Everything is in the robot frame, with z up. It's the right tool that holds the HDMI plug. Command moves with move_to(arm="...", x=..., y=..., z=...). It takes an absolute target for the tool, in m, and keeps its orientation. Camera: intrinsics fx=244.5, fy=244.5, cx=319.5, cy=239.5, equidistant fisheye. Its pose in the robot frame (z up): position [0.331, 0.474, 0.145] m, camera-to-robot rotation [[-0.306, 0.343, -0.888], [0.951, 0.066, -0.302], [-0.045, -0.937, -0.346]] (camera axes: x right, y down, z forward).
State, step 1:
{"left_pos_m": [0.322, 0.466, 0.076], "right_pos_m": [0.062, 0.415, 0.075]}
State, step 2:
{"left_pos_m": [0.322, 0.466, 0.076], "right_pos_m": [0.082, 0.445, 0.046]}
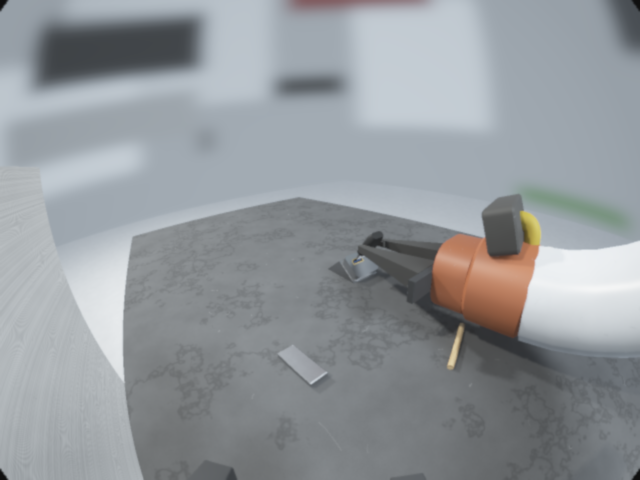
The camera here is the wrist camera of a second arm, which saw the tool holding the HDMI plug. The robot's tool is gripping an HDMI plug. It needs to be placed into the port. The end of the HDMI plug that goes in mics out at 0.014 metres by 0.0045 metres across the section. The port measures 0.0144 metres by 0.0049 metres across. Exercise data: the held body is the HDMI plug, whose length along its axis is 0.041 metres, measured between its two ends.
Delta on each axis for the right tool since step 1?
[0.020, 0.030, -0.029]

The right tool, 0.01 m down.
move_to(arm="right", x=0.082, y=0.445, z=0.036)
